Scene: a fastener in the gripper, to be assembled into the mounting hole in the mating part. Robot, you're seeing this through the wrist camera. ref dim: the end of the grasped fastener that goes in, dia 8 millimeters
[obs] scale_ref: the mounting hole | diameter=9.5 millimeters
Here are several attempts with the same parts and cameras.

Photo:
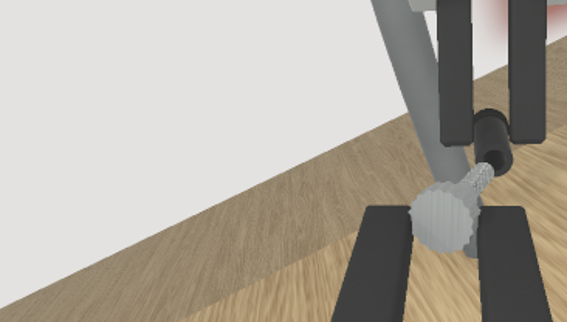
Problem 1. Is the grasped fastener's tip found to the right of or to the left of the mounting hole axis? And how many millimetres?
4.4 mm left
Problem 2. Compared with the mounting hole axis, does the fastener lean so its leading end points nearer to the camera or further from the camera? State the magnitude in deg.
13 degrees further

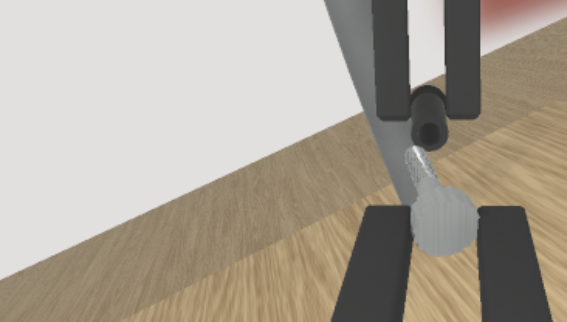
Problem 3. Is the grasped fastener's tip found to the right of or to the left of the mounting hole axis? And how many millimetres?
5.9 mm left
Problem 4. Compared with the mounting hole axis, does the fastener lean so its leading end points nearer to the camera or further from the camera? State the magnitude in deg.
1 degree nearer

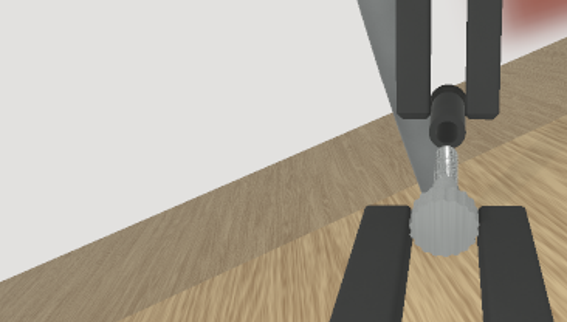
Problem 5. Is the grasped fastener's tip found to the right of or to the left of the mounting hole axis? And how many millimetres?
0.0 mm
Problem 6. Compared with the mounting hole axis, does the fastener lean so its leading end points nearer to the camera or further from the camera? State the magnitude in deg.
0 degrees

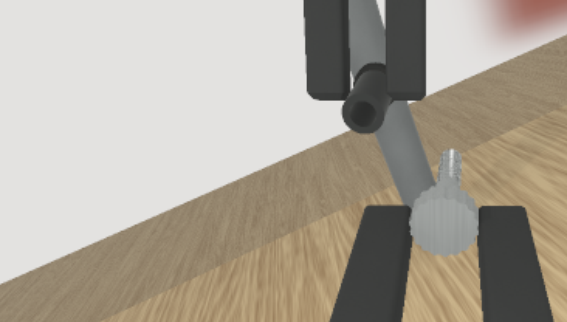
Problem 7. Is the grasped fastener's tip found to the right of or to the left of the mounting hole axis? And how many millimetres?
33.6 mm right
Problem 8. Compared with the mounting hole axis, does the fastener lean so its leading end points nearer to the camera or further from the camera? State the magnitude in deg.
2 degrees further

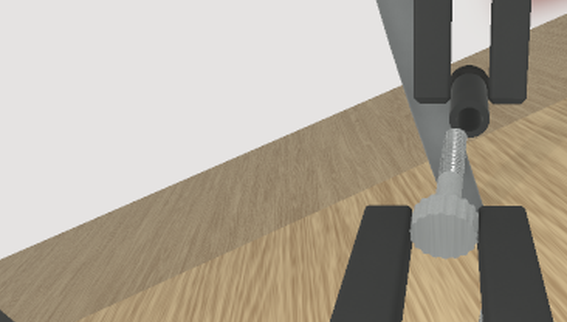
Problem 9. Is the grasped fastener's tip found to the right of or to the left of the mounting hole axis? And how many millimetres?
4.8 mm left
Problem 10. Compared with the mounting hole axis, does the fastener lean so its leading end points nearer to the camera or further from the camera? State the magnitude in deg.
9 degrees nearer

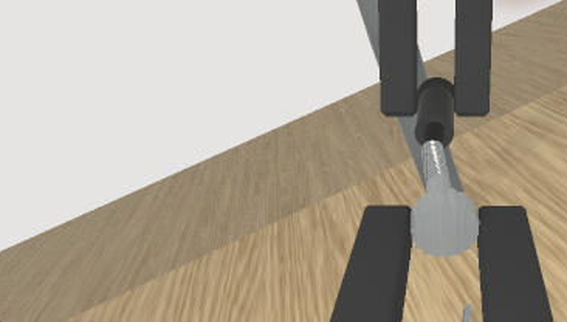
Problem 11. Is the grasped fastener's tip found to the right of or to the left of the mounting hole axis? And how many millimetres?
0.3 mm left
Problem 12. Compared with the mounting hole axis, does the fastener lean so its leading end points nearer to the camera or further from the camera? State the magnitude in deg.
1 degree further

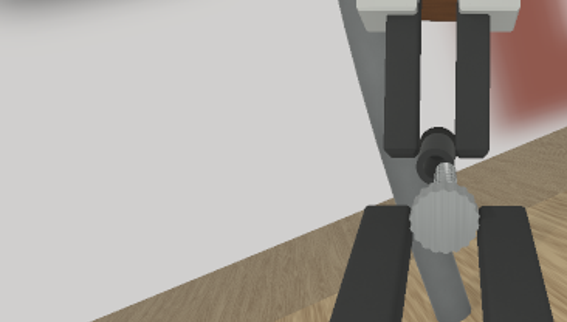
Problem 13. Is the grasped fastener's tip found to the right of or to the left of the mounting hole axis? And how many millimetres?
4.0 mm right
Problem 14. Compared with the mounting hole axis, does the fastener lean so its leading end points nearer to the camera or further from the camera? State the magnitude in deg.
0 degrees

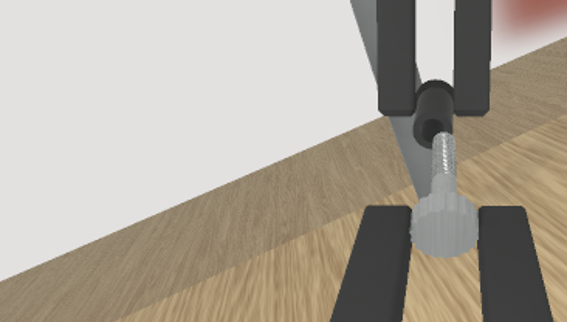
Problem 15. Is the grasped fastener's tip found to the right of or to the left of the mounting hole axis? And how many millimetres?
4.2 mm right
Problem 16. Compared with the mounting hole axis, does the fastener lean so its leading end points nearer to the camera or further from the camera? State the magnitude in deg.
9 degrees nearer
